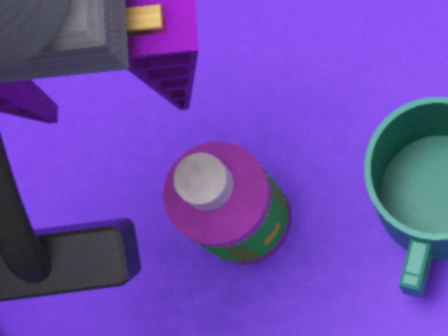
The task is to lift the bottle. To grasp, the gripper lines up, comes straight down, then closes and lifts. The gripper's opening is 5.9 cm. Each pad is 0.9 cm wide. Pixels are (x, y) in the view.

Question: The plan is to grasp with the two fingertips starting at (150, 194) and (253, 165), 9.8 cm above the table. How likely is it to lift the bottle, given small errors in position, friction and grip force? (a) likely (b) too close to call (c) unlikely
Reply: a
